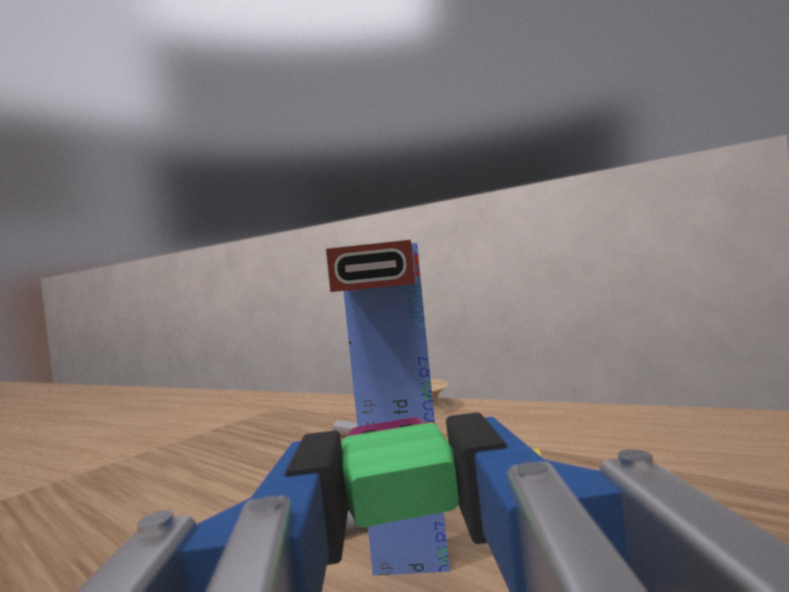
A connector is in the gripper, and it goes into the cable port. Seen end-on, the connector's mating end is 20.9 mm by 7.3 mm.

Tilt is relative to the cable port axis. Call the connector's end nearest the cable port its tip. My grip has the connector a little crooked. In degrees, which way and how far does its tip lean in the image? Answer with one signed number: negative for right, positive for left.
12°
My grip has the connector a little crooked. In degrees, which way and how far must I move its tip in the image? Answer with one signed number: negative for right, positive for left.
-12°
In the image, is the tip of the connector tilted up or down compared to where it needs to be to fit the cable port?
up
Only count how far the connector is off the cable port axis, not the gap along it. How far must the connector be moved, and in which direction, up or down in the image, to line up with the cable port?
45 mm up
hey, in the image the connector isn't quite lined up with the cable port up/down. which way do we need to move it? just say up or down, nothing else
up
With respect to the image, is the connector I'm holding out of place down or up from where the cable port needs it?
down
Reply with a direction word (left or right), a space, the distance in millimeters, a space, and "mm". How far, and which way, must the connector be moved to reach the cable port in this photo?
left 8 mm
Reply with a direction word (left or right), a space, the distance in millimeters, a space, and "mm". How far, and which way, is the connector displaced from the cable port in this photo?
right 8 mm
